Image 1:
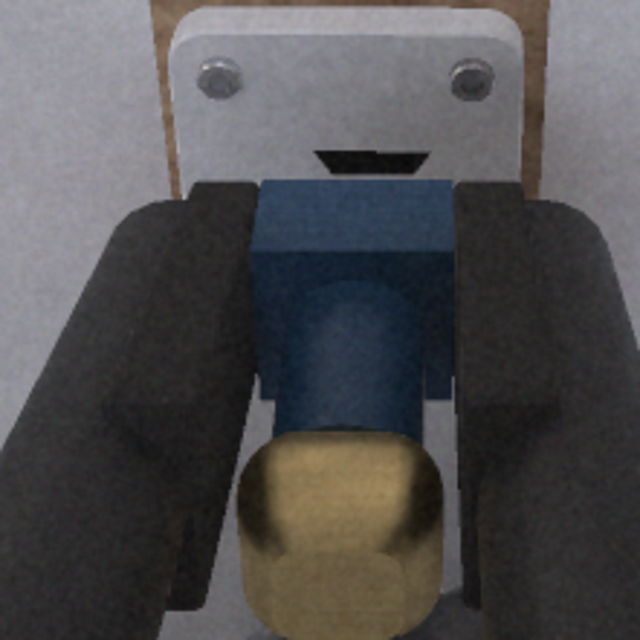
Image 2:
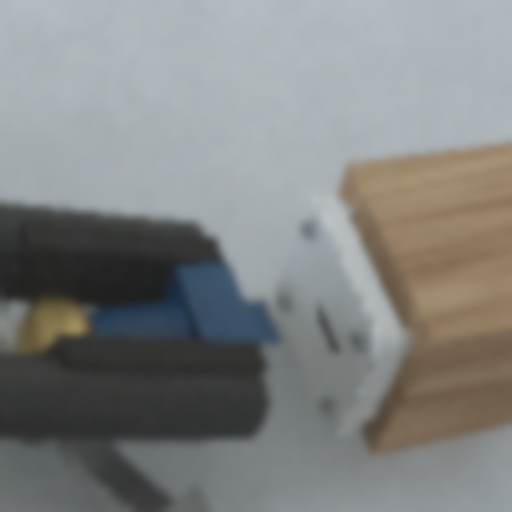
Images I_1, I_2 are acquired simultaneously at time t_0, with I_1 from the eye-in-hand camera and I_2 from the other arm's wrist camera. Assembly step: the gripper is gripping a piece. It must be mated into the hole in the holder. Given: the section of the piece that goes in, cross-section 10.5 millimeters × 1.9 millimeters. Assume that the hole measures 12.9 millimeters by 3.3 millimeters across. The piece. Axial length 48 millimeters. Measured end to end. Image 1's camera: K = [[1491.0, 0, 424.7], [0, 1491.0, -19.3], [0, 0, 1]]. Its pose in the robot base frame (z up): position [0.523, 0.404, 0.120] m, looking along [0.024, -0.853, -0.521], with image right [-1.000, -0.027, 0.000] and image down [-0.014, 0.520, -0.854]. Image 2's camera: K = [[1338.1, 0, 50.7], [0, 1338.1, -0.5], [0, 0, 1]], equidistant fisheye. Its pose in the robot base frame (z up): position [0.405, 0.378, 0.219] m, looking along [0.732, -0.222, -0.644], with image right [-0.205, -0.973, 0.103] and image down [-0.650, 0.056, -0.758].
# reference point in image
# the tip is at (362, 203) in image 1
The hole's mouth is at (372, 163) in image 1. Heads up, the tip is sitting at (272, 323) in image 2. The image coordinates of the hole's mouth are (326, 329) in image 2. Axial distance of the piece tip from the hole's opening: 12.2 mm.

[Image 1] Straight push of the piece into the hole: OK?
No. Swing the piece's rear end 4° further from the camera, pivoting on its tip. Move the piece 1 mm to the right and 5 mm further from the camera. Then guide it straight in.
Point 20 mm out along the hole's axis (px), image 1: (364, 292)
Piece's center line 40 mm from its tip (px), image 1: (342, 515)
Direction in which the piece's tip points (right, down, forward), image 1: [0.00, -0.46, 0.89]
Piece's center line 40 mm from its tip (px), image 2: (64, 346)
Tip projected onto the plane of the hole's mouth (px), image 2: (332, 313)
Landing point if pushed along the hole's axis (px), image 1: (367, 129)
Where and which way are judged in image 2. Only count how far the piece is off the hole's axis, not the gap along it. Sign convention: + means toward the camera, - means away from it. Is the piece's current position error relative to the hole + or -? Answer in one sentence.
The error is +.
